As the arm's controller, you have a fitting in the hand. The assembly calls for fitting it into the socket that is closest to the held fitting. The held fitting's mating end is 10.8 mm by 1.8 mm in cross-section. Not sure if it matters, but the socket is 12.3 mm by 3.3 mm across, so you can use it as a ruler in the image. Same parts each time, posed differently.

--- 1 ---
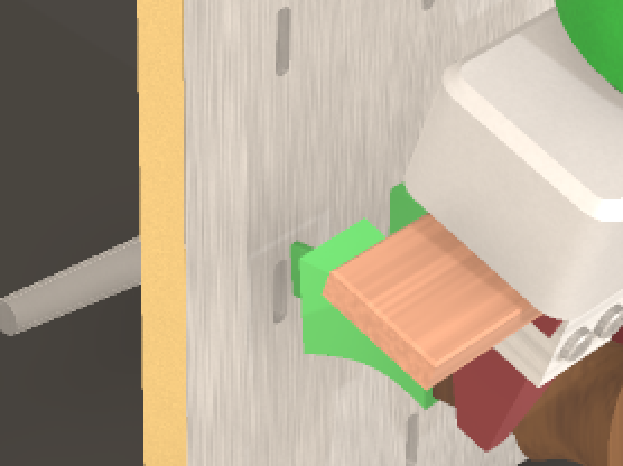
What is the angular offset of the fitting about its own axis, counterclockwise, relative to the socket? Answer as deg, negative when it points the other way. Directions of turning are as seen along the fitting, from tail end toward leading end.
4

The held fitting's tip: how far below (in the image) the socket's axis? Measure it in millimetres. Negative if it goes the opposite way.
-5

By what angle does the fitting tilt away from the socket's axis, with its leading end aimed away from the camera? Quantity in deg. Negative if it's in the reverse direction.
-1
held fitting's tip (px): [294, 267]

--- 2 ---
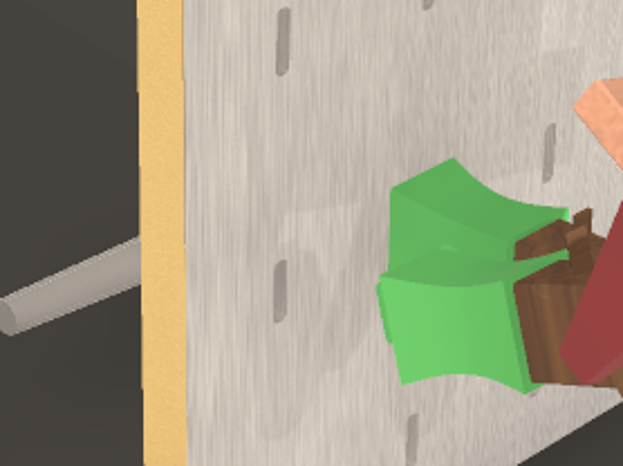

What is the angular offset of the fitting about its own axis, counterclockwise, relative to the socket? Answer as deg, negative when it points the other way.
-3

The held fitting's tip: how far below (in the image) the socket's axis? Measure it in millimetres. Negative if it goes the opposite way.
-5

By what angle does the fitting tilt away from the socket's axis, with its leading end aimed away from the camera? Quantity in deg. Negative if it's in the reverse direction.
12
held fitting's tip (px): [384, 312]
